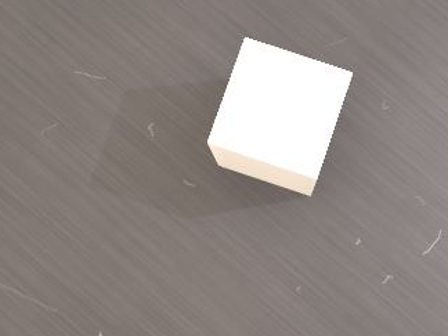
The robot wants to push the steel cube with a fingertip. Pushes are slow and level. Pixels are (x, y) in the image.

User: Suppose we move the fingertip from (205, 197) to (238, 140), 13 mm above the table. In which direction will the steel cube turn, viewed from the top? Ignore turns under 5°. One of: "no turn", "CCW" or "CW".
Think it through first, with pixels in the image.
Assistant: In the image, it goes mostly up.
The center of mass is at (280, 122). Projected to the push's height, it's at (280, 128).
The push's line passes left of the center of mass.
Pushing up, left of the center of mass, turns it clockwise.
Answer: CW
